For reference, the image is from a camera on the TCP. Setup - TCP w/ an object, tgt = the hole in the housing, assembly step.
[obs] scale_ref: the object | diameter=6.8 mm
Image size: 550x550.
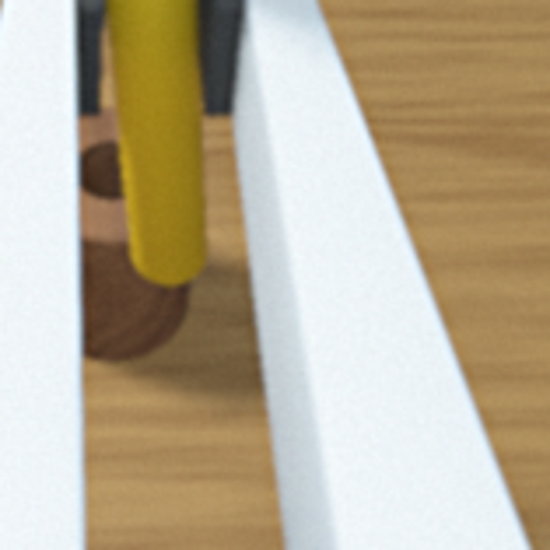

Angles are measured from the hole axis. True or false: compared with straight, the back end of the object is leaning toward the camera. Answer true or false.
true
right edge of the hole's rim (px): (149, 171)
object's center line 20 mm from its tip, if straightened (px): (176, 95)
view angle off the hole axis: 40 deg
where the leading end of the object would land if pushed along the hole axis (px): (167, 298)
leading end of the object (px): (169, 250)
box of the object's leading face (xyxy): [131, 217, 208, 284]
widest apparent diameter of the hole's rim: 77 px
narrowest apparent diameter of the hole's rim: 60 px
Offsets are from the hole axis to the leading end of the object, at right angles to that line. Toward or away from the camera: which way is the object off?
Toward the camera
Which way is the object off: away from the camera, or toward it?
toward
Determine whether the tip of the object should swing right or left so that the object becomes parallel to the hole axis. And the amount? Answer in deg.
4 deg left
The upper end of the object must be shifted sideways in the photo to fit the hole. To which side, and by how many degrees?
Right, 4°
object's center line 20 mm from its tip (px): (159, 115)
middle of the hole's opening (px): (111, 170)
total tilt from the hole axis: 7 deg
